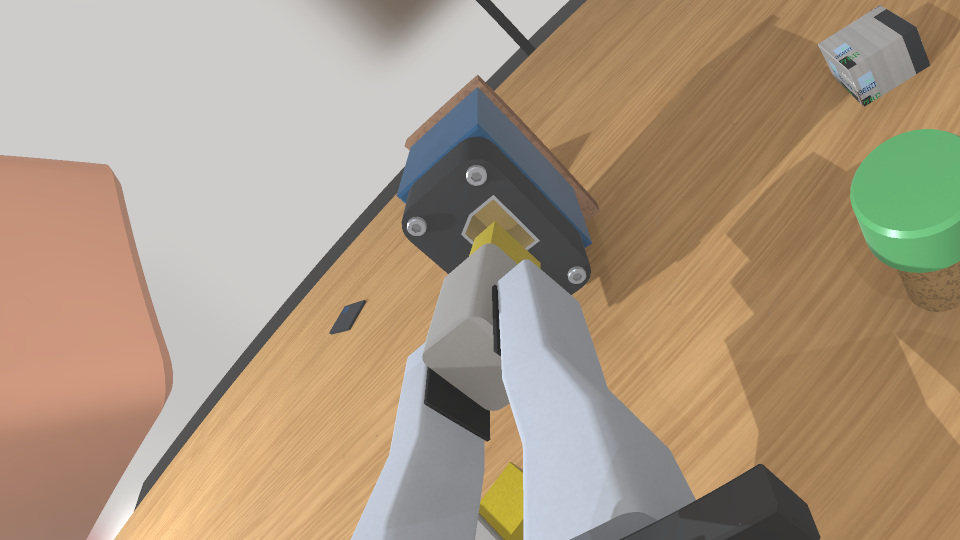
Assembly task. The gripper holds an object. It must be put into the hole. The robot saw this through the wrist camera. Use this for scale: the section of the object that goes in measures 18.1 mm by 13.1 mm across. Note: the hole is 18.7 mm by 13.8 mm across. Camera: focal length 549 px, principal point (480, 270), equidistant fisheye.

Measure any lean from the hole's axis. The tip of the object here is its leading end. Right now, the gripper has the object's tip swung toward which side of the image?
Right

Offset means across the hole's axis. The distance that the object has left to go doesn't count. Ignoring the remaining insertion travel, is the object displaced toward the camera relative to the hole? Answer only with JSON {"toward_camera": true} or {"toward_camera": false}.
{"toward_camera": false}

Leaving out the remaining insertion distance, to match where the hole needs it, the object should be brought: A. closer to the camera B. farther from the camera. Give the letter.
A

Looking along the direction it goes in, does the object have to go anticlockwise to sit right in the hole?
No

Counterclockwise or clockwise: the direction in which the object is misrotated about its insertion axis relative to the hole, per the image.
counterclockwise

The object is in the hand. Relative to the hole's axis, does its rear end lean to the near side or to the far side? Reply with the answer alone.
near side

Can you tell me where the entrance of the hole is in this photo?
(497, 234)

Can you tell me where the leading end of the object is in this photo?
(501, 255)

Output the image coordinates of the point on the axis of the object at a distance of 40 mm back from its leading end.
(487, 347)

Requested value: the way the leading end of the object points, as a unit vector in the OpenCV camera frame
[0.11, -0.53, 0.84]

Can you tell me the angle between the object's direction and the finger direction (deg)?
7 degrees

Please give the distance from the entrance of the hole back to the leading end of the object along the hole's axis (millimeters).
9.9 mm

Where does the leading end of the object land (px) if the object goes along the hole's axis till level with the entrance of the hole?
(500, 237)

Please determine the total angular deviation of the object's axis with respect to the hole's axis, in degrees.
7 degrees
